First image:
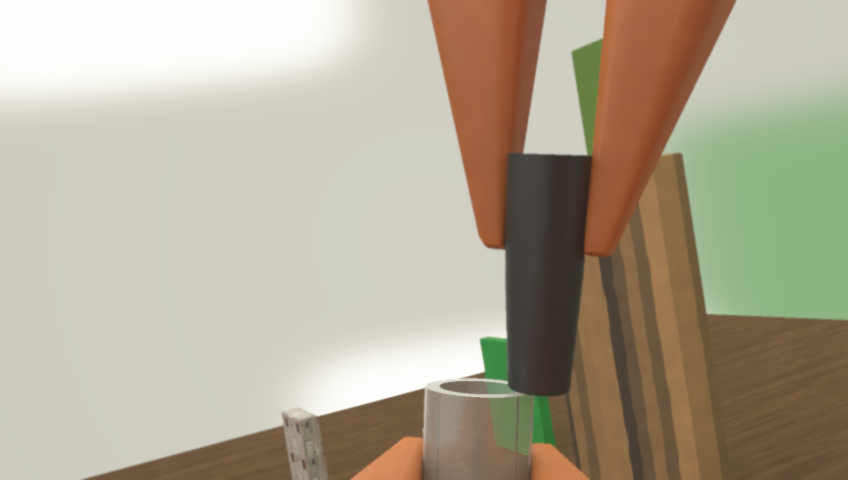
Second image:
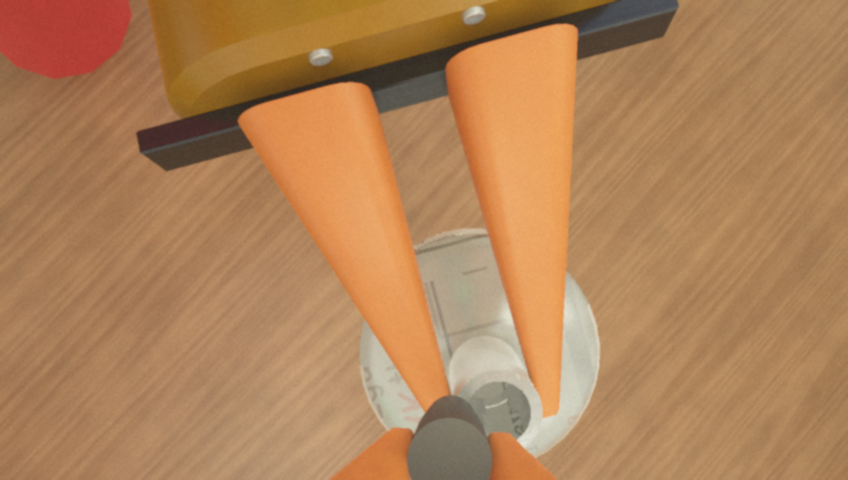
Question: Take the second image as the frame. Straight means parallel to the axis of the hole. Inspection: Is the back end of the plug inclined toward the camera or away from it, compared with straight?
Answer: The back end is inclined 7° toward the camera.
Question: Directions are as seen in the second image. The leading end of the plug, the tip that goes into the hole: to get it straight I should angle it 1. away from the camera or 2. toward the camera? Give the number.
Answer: 2
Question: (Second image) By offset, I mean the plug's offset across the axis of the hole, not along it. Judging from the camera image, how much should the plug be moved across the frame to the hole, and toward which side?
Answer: 9.7 mm toward the right
